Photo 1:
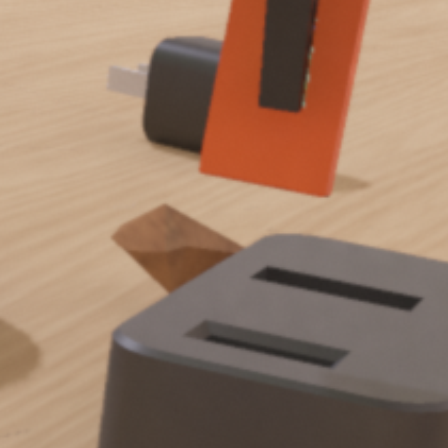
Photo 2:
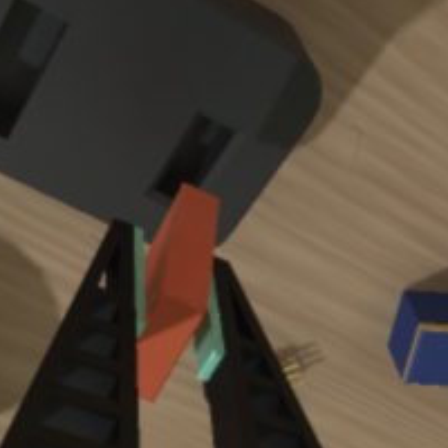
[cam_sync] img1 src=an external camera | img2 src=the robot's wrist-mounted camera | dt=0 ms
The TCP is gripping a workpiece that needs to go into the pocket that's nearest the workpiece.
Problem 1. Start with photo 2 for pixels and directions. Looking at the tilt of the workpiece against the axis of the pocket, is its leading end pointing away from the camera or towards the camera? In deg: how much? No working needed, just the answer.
away, 6 deg
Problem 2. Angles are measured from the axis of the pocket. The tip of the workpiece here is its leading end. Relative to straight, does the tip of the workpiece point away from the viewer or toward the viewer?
away
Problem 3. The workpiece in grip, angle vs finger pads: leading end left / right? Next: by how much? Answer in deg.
right, 9 deg
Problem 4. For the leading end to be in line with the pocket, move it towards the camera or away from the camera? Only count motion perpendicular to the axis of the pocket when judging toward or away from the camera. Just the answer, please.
towards
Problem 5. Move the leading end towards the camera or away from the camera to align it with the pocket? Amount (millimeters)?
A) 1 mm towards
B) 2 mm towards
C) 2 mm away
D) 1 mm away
B
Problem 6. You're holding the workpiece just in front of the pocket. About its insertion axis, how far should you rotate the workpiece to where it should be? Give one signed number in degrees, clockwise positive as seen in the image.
+6°
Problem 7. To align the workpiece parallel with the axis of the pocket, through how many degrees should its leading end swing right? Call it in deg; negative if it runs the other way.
-7
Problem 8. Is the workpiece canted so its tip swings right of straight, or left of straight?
Right
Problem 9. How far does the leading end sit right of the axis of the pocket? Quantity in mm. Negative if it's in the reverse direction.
-4
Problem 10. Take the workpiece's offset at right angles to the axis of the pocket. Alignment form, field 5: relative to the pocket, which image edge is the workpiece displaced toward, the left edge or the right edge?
Left edge
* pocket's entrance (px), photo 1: [267, 343]
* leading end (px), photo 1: [264, 185]
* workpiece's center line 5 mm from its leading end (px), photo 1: [272, 146]
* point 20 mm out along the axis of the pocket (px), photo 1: [290, 190]
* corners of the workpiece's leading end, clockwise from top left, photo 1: [197, 173], [206, 173], [330, 198], [324, 198]
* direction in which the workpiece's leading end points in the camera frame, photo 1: [-0.19, 0.98, 0.10]
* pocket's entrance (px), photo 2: [194, 165]
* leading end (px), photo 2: [179, 231]
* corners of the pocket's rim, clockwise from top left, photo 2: [203, 117], [237, 135], [186, 210], [154, 193]
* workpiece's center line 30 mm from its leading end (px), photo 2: [161, 326]
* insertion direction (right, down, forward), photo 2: [0.01, -0.53, 0.85]
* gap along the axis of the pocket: 20 mm
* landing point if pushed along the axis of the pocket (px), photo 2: [173, 177]
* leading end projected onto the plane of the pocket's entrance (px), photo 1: [243, 333]
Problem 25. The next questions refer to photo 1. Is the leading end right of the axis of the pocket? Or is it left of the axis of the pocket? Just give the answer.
left
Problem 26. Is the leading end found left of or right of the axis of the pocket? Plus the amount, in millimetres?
left, 3 mm
